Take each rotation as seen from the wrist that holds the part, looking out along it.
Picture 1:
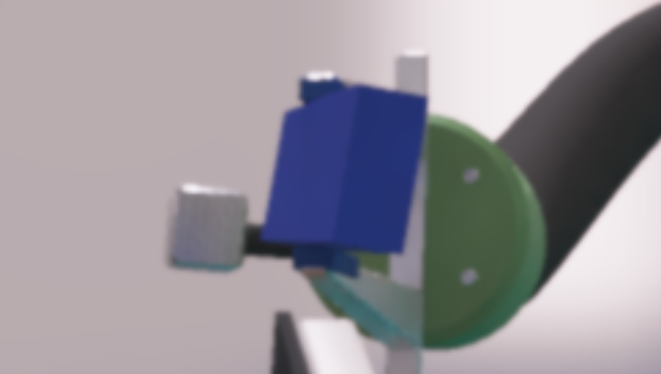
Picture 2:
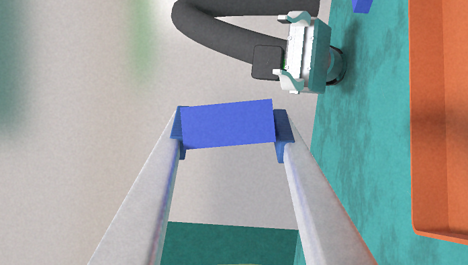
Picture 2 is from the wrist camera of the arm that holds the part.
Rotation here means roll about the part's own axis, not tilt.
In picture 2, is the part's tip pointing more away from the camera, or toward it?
Away
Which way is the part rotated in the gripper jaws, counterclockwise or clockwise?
Counterclockwise
